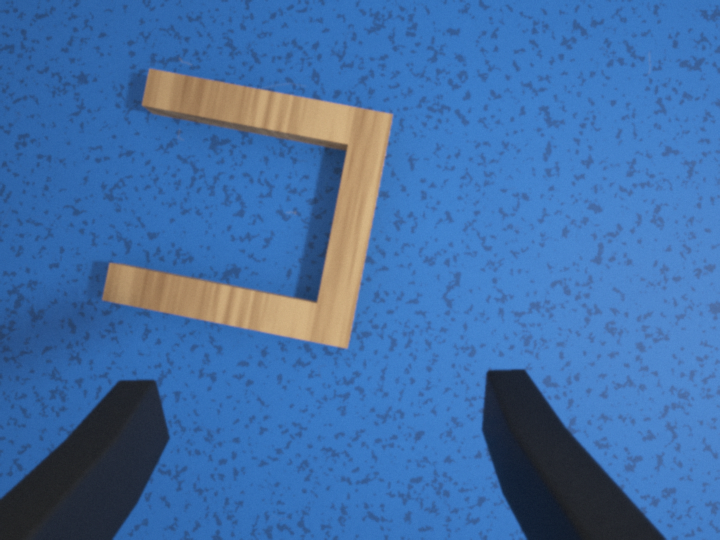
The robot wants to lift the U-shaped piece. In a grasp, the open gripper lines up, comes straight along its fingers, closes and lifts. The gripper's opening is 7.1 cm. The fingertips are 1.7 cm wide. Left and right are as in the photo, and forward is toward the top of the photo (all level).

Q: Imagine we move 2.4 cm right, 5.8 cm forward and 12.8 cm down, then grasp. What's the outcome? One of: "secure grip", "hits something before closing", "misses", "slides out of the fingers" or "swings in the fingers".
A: secure grip

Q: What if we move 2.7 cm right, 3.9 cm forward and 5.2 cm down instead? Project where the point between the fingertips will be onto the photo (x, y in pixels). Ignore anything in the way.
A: (418, 246)

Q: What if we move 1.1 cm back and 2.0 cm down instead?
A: (329, 427)

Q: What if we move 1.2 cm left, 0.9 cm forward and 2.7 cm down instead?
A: (288, 348)
